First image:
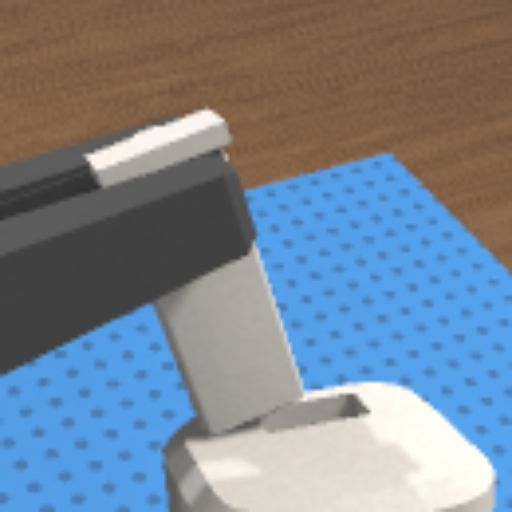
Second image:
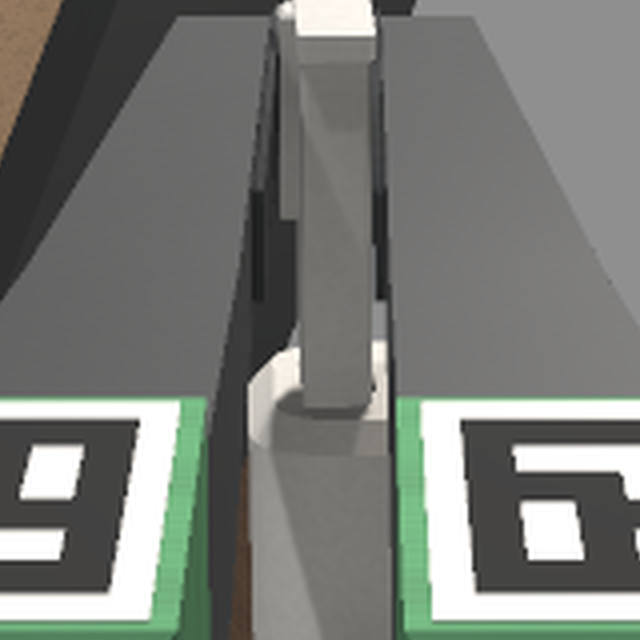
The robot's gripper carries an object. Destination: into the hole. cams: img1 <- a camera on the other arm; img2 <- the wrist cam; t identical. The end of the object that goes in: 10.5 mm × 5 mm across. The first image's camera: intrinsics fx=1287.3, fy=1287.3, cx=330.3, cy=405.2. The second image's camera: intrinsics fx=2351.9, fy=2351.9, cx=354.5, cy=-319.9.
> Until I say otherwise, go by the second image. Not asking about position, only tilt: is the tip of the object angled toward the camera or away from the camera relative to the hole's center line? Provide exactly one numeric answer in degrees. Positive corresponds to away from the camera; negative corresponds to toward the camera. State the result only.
14
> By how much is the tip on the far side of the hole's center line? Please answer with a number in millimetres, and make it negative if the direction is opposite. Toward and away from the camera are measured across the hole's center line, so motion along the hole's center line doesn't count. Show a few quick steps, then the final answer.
The second image: tip at x=334, y=376, hole at x=336, y=376
The first image: tip at x=251, y=408, hole at x=311, y=412
Let g be the gap along the axis, d the offset away from the second image's camera, and s the offset to the right in the second image
s ≈ -0.2 mm
In the second image it looks 0.0 mm out along the axis: 0.97 g + 0.23 d = 0.0
In the first image it looks -5.9 mm across the axis (right is positive): 0.96 d + 0.28 s = -5.9
Solving: g = 1.4 mm, d = -6.1 mm
Answer: -6.1
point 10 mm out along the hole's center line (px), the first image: x=307, y=320
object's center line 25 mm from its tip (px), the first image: x=168, y=179
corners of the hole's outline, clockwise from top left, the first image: x=250, y=411, x=353, y=392, x=373, y=413, x=267, y=433
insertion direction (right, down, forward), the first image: [0.04, 0.90, 0.42]
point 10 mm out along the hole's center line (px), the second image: x=333, y=245
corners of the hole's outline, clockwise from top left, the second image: x=298, y=360, x=369, y=358, x=377, y=392, x=302, y=394
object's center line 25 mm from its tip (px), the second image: x=333, y=58
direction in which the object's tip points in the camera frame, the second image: [0.00, 0.98, 0.19]
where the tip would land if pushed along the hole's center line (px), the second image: x=334, y=395
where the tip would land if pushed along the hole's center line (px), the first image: x=252, y=421
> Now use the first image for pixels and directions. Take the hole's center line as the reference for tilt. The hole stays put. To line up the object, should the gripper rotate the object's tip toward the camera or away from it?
Rotate the tip 5° toward the camera.
